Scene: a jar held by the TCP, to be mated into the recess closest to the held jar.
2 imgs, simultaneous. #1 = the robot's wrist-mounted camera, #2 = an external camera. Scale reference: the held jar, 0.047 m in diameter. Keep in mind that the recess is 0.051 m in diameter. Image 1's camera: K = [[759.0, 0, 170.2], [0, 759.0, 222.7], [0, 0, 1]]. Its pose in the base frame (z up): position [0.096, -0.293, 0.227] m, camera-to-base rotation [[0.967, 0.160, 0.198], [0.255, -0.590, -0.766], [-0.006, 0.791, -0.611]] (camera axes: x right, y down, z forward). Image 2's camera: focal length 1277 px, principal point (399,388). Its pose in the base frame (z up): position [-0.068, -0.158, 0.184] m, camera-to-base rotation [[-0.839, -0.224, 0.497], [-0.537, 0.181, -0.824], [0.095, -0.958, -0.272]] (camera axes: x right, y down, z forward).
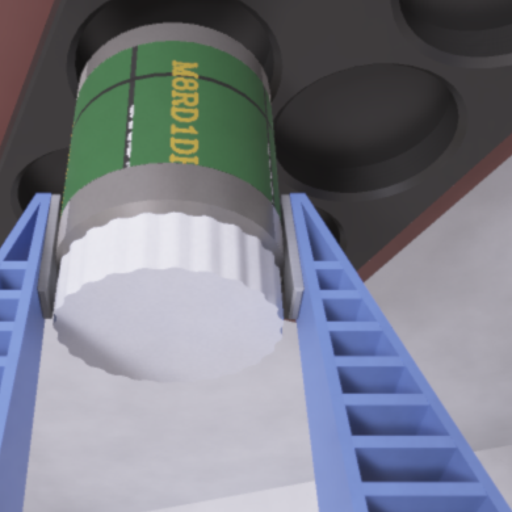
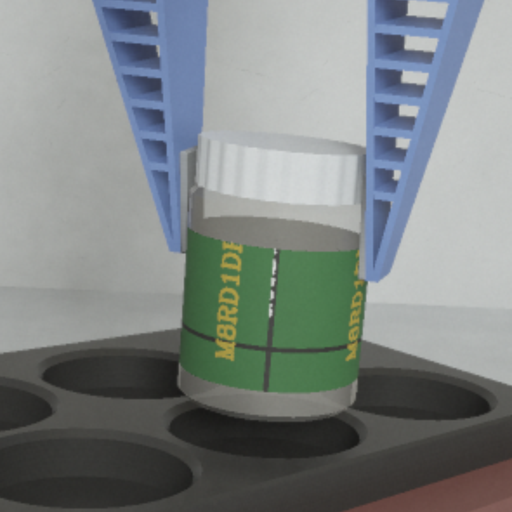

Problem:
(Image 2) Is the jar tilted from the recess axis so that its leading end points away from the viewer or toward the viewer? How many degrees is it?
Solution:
0°
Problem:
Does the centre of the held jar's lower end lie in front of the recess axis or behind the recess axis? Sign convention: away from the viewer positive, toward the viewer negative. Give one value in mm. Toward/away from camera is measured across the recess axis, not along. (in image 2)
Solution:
-1
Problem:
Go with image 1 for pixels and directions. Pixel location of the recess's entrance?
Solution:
(174,75)
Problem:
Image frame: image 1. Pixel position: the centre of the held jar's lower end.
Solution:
(174,95)
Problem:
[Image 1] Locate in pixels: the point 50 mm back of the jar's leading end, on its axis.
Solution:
(169,260)
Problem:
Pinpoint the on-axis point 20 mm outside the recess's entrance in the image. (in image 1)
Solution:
(174,132)
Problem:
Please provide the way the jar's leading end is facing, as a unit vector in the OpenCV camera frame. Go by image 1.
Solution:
[0.02, -0.79, 0.61]
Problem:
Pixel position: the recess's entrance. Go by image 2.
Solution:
(265,424)
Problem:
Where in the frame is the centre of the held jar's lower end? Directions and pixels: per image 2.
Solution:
(266,396)
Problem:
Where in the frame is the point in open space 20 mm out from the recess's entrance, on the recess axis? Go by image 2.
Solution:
(270,352)
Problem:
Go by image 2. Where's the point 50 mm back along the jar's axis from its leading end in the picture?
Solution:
(282,209)
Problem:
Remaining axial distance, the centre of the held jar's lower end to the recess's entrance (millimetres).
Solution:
8 mm
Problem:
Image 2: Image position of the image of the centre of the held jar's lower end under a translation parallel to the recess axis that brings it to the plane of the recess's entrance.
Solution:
(264,424)
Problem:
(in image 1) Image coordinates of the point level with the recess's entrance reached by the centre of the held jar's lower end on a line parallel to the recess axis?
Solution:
(174,73)
